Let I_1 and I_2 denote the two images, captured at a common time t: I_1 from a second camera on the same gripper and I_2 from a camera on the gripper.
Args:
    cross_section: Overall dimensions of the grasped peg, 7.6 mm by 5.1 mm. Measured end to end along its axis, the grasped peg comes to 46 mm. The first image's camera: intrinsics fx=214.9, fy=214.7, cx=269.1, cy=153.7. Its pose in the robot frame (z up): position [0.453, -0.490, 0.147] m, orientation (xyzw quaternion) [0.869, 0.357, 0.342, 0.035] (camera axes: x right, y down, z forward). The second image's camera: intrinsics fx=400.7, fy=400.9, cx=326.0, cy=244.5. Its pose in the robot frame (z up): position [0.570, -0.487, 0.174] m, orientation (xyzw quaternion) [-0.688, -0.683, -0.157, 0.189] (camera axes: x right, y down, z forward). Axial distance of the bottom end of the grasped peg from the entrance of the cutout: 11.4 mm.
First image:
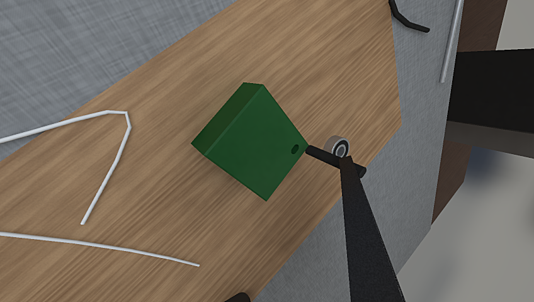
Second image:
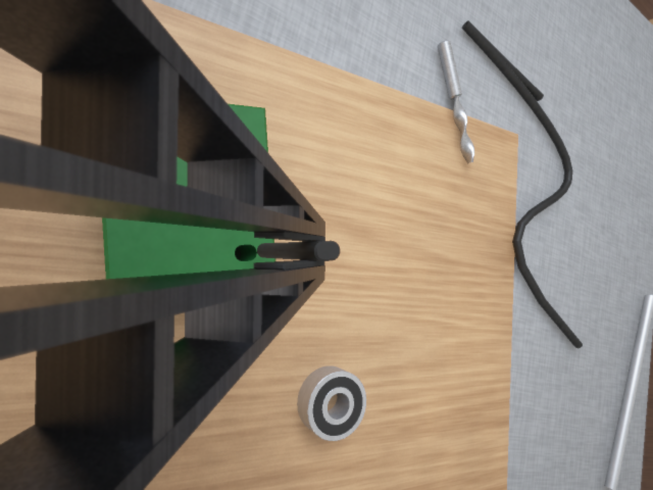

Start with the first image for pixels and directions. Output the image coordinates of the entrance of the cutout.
(295, 149)

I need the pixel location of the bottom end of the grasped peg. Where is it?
(308, 149)

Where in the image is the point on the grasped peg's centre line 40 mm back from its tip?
(354, 169)

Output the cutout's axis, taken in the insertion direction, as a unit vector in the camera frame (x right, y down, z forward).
[-0.57, -0.31, 0.76]

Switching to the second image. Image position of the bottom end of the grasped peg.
(266, 250)

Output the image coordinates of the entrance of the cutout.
(245, 252)

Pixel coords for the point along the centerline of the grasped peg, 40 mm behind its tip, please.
(318, 250)

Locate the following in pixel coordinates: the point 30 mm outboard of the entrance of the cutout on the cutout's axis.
(274, 250)

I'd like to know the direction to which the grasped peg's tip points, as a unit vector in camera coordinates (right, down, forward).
[-0.47, 0.01, 0.88]

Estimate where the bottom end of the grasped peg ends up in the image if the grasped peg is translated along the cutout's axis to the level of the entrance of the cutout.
(256, 251)

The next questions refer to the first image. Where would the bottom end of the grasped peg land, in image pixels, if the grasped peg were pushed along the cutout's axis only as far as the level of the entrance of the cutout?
(297, 145)

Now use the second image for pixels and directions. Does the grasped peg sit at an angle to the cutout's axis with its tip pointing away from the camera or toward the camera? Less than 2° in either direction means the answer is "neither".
neither

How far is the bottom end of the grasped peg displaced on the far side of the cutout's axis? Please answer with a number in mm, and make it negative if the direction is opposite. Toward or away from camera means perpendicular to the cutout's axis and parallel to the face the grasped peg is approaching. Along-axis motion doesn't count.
4.1

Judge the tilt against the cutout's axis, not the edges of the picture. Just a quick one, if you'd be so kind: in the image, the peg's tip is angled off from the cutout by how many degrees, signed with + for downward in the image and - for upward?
-2°

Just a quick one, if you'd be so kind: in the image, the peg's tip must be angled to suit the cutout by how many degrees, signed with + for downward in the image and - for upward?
+2°

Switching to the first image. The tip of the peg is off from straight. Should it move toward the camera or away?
away

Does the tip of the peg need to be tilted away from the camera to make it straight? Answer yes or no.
yes

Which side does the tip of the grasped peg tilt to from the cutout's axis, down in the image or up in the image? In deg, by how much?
up, 1°
